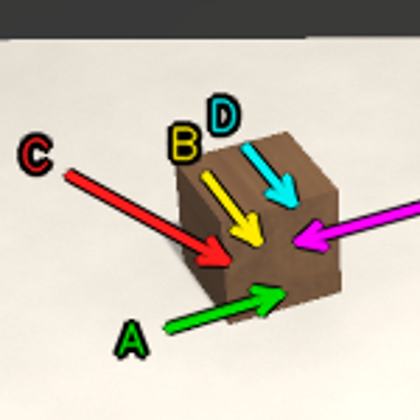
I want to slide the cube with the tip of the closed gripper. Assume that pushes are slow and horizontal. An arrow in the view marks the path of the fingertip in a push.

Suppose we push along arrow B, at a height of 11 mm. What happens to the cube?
It slides along with almost no turn.
